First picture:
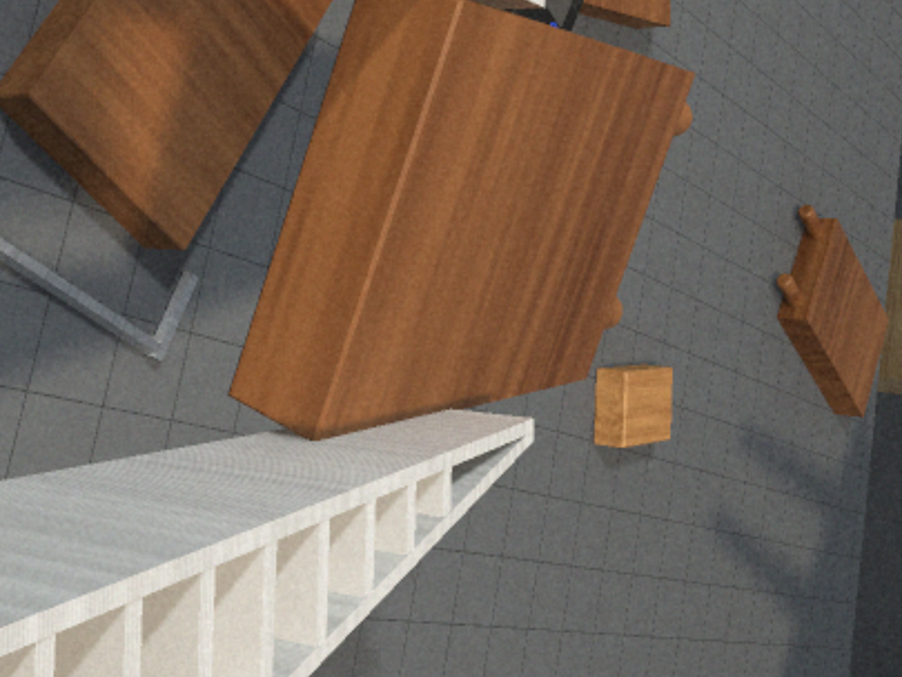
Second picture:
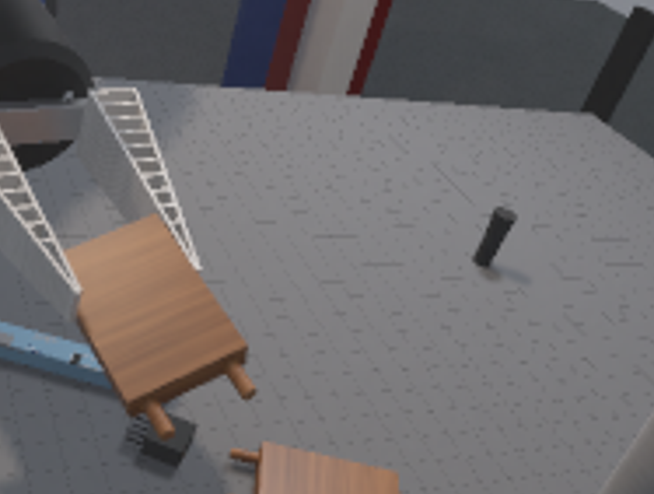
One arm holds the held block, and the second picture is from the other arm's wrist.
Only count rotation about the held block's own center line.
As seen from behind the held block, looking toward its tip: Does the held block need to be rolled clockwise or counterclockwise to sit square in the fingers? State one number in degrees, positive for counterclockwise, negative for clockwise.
19
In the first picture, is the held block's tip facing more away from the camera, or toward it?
away
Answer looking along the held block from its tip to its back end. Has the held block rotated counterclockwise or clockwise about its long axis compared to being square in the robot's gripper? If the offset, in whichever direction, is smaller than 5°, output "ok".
counterclockwise
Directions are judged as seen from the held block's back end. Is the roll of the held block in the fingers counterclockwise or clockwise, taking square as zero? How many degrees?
clockwise, 19°
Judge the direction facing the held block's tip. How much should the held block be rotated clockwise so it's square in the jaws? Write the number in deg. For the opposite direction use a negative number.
19
